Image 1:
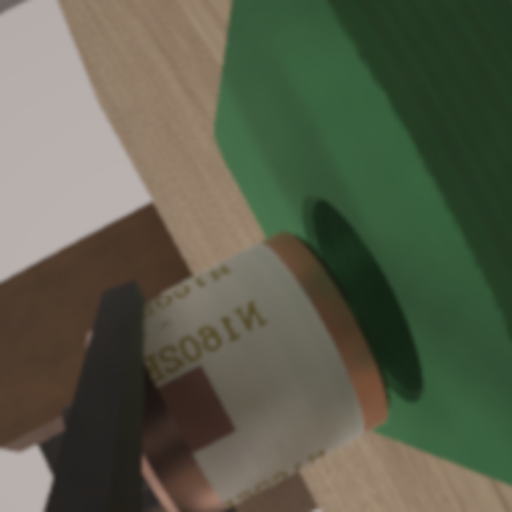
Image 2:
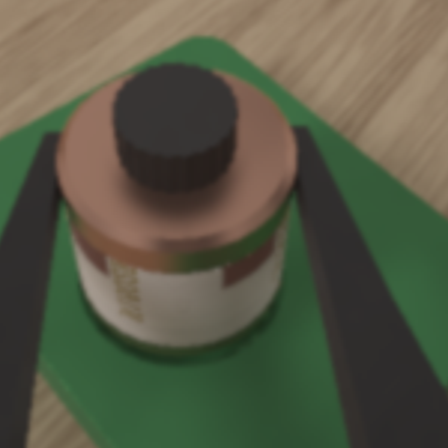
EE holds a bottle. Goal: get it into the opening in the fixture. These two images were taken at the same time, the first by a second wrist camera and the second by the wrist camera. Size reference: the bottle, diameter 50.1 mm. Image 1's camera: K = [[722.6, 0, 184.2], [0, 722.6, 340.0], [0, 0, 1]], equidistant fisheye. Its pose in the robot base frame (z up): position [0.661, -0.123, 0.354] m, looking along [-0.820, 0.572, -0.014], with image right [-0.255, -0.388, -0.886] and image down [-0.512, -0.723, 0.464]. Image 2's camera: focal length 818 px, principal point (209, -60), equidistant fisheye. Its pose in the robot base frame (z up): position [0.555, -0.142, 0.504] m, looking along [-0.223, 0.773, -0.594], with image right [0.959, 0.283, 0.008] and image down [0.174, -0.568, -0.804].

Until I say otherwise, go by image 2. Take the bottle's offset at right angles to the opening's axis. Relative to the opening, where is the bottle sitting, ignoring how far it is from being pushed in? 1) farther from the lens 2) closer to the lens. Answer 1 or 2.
2
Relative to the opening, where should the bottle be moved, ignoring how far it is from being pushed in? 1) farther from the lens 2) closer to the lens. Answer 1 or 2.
1
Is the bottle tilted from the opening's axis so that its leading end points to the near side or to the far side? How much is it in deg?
far side, 0.4 deg
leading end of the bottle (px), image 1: (337, 324)
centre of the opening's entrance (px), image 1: (359, 300)
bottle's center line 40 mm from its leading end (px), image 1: (184, 406)
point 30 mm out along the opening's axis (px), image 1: (248, 359)
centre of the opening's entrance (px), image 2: (181, 274)
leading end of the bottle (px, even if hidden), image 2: (181, 271)
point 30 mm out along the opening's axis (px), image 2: (179, 212)
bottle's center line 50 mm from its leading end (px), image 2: (176, 153)
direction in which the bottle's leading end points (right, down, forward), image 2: [-0.01, 0.80, 0.60]
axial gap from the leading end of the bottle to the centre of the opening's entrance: 8.1 mm
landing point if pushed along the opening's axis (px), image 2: (181, 287)
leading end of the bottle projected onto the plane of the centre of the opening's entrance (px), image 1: (367, 308)
